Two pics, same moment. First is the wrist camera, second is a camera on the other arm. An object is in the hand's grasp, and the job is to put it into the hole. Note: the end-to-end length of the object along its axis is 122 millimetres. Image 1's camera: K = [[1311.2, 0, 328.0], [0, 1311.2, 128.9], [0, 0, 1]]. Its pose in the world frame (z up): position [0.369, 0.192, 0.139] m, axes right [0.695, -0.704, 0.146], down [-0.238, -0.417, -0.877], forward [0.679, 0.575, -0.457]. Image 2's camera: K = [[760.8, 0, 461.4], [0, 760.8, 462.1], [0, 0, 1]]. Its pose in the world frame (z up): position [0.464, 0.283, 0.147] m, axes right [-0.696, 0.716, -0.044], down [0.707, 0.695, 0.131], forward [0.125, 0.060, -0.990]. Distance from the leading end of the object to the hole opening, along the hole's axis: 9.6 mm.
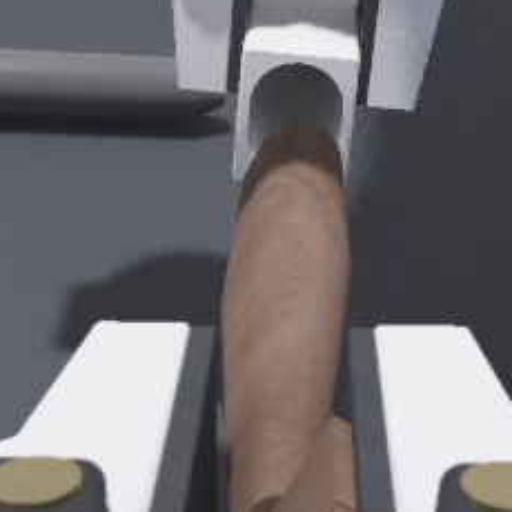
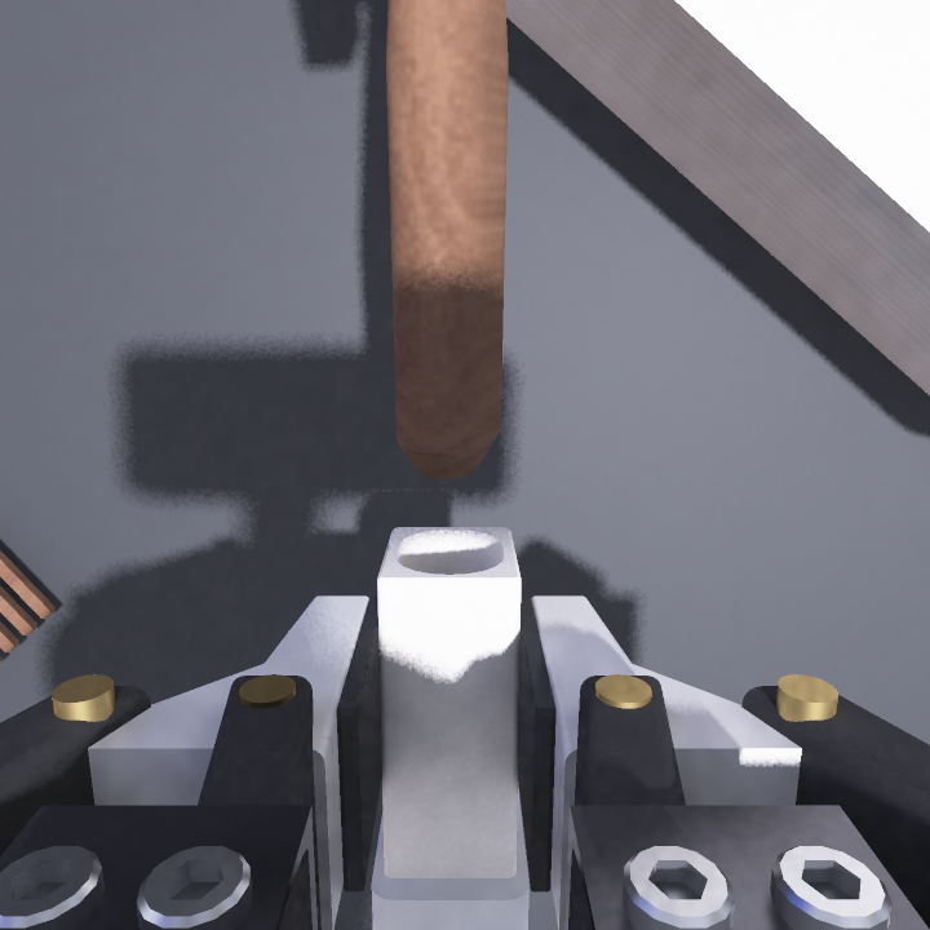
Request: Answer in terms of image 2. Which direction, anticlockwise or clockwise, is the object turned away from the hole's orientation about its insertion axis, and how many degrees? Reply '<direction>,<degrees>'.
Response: clockwise,24

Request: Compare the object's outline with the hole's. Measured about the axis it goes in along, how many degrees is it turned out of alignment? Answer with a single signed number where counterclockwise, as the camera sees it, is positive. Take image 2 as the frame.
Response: -24 degrees

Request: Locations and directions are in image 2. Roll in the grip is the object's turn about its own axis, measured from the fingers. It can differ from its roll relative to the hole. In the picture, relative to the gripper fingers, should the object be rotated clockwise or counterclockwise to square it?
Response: It should be rotated counterclockwise.

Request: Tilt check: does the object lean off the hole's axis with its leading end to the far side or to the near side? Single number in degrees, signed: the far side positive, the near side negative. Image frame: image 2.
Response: 9

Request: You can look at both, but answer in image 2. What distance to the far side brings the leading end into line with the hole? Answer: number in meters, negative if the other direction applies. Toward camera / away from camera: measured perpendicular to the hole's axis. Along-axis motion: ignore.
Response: -0.0021

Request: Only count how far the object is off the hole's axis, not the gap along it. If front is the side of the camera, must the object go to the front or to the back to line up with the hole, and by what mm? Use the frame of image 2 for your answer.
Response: To the front, 2.1 mm.
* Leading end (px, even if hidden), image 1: [292, 166]
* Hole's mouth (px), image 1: [294, 121]
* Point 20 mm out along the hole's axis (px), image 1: [290, 187]
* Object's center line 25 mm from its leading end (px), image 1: [288, 232]
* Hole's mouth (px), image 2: [450, 549]
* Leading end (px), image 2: [450, 465]
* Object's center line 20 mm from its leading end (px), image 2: [449, 292]
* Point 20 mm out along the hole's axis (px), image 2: [449, 378]
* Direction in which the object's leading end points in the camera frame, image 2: [0.00, 0.94, 0.35]
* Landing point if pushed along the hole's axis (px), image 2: [450, 544]
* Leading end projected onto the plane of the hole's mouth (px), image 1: [293, 136]
